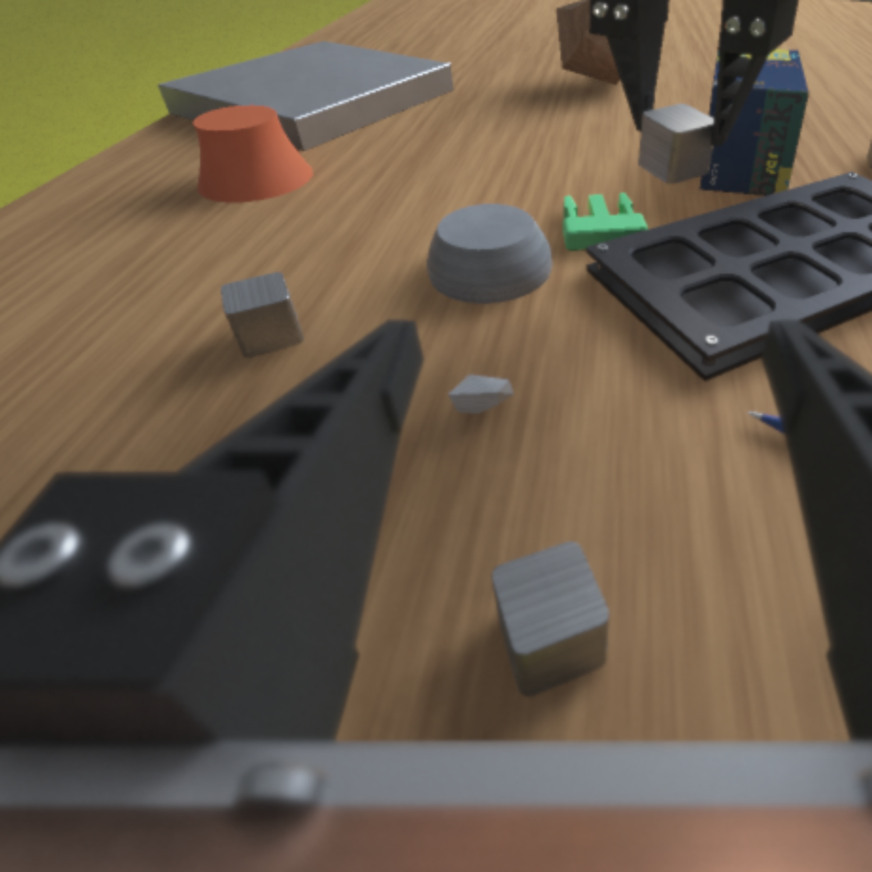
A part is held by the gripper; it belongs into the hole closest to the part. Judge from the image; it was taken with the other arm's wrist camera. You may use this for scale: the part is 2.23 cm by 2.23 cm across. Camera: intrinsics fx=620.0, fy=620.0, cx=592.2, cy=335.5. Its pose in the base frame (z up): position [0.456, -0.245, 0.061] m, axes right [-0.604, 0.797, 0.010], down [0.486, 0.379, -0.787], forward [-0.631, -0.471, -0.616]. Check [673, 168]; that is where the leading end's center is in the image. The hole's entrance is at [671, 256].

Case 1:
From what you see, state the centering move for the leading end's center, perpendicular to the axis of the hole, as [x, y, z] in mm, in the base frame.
[1.0, 4.2, 0.0]
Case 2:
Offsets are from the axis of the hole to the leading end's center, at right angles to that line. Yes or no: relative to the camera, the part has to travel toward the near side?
Yes
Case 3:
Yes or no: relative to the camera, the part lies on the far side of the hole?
Yes
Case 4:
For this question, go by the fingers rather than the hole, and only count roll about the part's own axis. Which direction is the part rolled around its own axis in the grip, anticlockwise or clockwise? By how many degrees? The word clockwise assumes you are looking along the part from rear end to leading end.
Clockwise, 28.2 deg
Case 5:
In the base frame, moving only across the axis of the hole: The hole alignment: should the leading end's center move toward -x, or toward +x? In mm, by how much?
+x, 1.0 mm
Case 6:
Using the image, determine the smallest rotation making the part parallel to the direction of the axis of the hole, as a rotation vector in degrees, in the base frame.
[3, -1, 0]
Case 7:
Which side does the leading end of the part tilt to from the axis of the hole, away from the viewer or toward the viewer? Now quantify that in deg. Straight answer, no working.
Away, 2.6 deg
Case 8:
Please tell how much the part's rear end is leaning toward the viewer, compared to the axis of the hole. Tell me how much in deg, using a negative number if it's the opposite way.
2.6
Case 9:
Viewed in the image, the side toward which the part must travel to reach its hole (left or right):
Right
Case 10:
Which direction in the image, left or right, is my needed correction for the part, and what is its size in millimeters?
Right, 3.2 mm
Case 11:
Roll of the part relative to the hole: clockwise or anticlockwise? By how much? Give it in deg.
Anticlockwise, 4.0 deg
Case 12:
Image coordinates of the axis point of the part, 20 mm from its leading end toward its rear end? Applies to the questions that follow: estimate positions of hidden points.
[679, 120]
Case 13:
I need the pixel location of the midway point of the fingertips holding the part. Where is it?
[680, 135]
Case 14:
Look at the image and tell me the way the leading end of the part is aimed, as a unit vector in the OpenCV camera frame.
[-0.05, 0.75, 0.66]
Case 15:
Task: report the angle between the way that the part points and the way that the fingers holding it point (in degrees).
3.6 deg
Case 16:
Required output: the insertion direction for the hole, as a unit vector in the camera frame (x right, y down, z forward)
[-0.01, 0.79, 0.62]
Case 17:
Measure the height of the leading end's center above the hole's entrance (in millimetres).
39.8 mm
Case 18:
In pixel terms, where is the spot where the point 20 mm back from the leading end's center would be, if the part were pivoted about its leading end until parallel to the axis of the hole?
[677, 119]
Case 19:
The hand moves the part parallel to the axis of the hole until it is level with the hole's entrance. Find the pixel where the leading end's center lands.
[665, 252]
